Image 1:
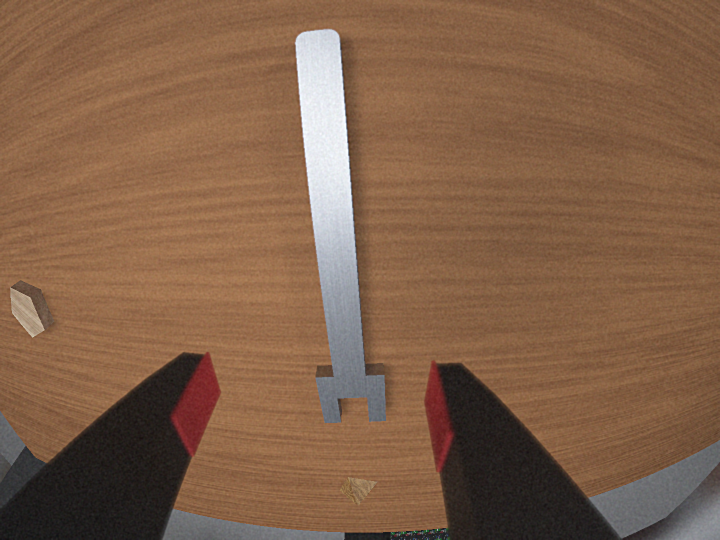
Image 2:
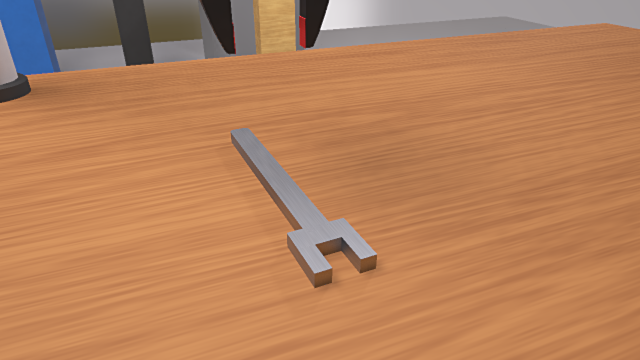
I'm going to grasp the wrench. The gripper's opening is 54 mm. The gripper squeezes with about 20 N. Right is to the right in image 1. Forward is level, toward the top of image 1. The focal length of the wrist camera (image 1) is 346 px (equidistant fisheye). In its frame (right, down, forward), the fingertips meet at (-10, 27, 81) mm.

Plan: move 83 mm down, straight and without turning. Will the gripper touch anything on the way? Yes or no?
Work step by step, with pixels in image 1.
Path of the gripper's tip: (317, 380) to (338, 251)
Height above the table: 116 mm to 33 mm
Nothing is in the way.
Answer: No

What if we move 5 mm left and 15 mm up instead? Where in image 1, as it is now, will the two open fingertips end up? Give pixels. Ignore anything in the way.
(174, 413) and (412, 431)

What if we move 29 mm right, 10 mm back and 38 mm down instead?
(336, 326) and (485, 326)

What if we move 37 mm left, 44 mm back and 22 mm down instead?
(179, 408) and (307, 423)

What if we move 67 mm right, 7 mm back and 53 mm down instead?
(438, 298) and (557, 297)

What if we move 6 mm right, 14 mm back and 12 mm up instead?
(236, 444) and (451, 451)

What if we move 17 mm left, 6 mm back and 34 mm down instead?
(207, 318) and (358, 324)

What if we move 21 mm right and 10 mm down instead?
(300, 353) and (495, 353)

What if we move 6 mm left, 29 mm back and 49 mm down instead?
(256, 347) and (386, 351)
